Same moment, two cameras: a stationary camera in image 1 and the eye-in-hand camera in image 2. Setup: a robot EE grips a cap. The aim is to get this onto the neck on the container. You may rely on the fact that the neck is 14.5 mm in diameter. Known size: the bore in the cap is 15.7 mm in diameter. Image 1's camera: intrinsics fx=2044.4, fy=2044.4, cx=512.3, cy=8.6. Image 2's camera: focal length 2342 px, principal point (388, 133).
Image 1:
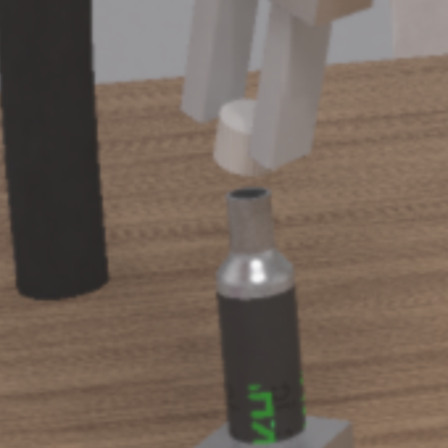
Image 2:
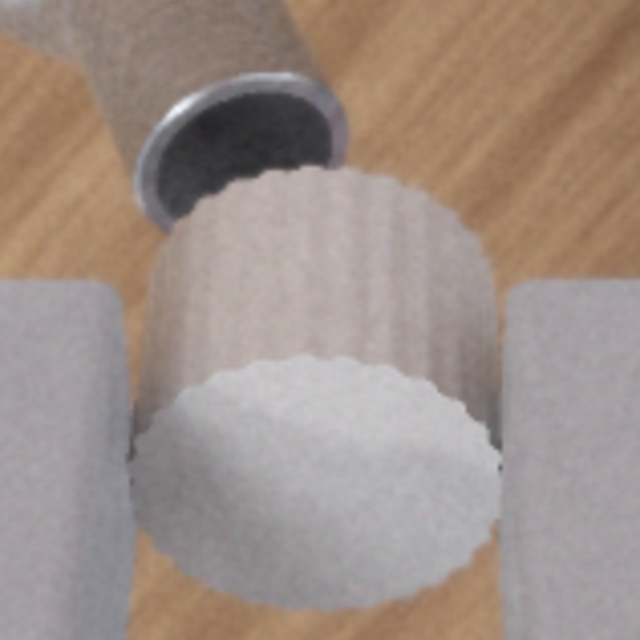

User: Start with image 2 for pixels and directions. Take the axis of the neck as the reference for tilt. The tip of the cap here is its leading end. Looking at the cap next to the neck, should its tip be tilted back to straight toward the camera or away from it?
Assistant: Its tip should be tilted back toward the camera.
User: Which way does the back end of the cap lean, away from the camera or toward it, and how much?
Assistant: Toward the camera, 9 degrees.
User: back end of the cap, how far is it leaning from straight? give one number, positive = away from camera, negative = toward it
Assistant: -9°
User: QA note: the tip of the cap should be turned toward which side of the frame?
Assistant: Left
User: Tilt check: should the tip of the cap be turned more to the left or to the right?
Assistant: left
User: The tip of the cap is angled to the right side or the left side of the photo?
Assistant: It is angled to the right side.
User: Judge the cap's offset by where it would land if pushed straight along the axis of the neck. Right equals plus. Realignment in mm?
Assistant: -0.7 mm
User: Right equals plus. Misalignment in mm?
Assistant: 0.7 mm
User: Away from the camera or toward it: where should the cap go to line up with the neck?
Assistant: Toward it
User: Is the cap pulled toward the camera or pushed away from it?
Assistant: pushed
